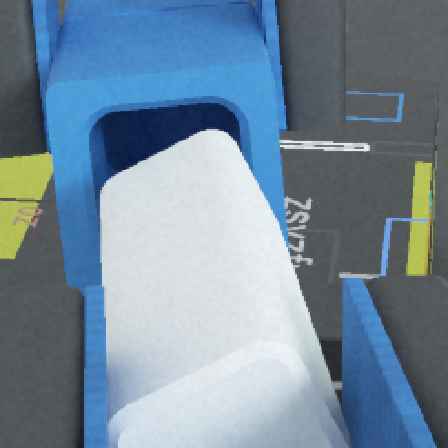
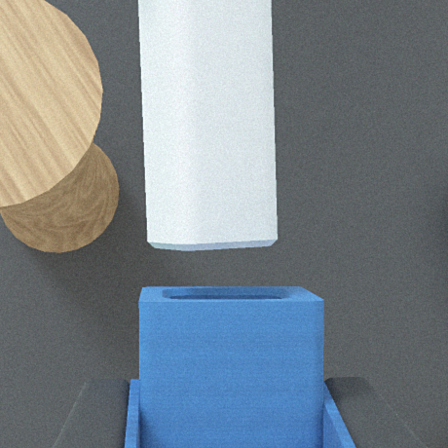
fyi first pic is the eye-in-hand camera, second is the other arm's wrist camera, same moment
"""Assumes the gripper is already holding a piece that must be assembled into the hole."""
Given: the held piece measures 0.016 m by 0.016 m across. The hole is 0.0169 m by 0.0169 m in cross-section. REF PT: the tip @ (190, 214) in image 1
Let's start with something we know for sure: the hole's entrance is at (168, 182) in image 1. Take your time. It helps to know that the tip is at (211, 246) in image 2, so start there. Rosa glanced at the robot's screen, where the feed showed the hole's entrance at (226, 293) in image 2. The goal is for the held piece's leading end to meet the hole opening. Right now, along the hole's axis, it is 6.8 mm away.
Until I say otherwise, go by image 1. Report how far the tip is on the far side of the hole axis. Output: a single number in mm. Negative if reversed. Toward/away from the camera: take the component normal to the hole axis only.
1.7
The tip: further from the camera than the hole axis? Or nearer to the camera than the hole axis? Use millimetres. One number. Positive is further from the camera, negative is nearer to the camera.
1.7
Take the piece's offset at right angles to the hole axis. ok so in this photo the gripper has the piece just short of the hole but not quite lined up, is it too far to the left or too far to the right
too far to the right
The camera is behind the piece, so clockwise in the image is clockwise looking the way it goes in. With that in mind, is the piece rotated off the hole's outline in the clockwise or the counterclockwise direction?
It's rotated off in the counterclockwise direction.
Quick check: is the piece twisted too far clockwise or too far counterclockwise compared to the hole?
counterclockwise
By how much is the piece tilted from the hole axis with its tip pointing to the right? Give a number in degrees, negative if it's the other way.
-2
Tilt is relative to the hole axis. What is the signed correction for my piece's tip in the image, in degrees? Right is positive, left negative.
2°
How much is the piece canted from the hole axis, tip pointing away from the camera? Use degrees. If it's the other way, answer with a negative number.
1
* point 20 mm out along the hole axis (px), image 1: (171, 240)
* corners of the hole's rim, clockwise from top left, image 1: (85, 116), (238, 102), (251, 246), (101, 260)
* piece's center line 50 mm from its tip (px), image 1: (223, 396)
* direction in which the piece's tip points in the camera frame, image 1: [-0.04, -0.24, 0.97]
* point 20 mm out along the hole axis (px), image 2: (226, 157)
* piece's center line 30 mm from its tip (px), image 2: (204, 42)
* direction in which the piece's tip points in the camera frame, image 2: [0.04, 1.00, 0.09]
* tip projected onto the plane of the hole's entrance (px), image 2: (211, 292)
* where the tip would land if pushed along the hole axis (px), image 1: (189, 195)
